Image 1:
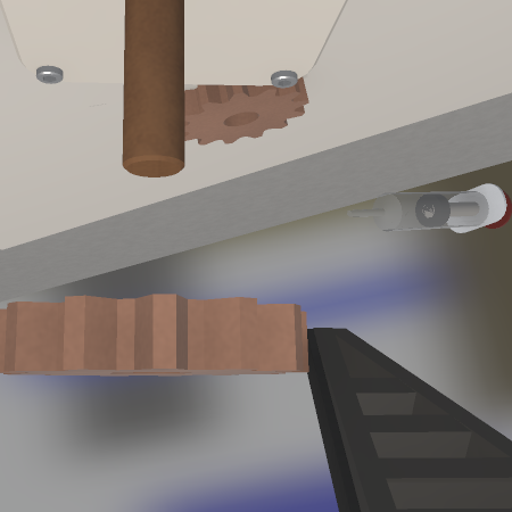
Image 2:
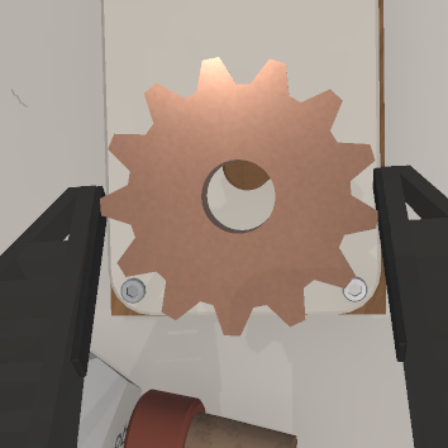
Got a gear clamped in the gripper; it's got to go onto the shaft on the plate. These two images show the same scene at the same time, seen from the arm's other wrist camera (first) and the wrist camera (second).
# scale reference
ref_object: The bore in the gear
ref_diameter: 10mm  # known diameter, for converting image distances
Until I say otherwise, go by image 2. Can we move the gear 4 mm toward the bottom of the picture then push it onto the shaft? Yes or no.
No. That move goes the wrong way. Move the gear 4 mm toward the top of the picture. Then slide it straight on.
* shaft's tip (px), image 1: [153, 169]
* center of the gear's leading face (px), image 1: [150, 313]
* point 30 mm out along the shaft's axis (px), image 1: [152, 399]
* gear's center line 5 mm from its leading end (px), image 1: [150, 354]
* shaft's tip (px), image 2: [247, 165]
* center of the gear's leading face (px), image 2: [241, 195]
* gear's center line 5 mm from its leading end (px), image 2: [239, 196]
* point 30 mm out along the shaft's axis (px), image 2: [233, 168]
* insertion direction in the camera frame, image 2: [0.07, -0.06, 1.00]
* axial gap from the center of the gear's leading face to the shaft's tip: 20 mm
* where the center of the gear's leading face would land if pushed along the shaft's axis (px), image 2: [249, 189]
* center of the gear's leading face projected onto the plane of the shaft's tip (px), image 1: [151, 159]

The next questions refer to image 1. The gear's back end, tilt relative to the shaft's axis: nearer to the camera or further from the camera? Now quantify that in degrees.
further, 1 degree

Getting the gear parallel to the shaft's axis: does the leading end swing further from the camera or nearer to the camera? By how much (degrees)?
further, 1 degree
